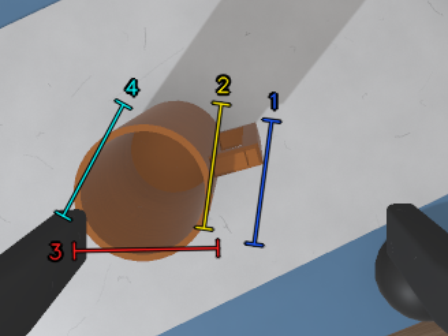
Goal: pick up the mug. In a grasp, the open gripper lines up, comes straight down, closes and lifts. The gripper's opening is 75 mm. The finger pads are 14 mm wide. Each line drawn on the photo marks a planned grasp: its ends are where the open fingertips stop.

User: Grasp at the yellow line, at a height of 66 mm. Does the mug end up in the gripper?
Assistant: Yes.
